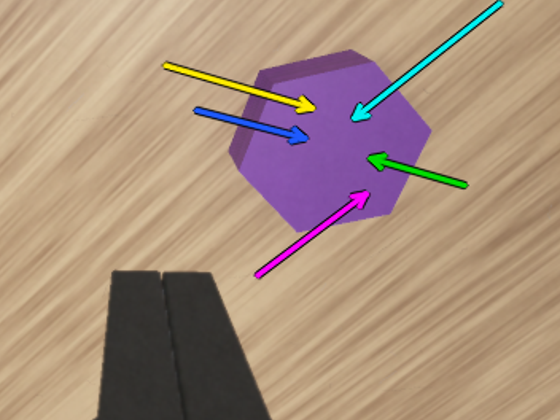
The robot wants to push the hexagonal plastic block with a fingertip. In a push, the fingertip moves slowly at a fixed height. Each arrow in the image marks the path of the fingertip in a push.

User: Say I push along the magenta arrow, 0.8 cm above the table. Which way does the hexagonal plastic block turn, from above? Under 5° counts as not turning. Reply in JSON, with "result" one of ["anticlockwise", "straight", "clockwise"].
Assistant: {"result": "anticlockwise"}

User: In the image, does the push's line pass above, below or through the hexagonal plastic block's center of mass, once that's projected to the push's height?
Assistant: Below it

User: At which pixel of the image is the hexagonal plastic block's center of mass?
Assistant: (324, 141)

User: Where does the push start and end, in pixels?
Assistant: From (257, 275) to (366, 194)
